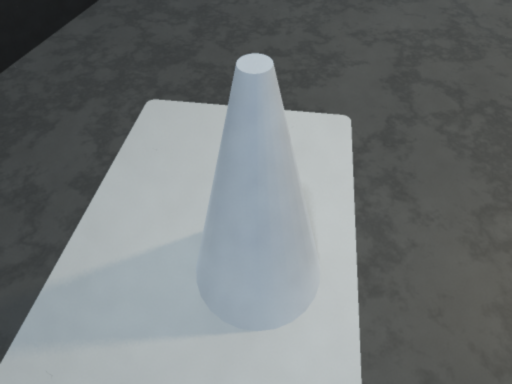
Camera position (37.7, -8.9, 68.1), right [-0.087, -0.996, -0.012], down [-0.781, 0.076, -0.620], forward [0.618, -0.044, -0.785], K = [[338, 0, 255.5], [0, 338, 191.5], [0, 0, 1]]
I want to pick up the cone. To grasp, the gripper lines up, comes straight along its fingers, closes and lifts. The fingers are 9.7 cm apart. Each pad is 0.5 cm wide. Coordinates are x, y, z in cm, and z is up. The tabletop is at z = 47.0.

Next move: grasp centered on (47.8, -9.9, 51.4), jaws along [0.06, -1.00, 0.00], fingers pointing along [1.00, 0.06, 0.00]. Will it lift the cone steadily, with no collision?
Yes.

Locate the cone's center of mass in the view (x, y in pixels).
(257, 232)
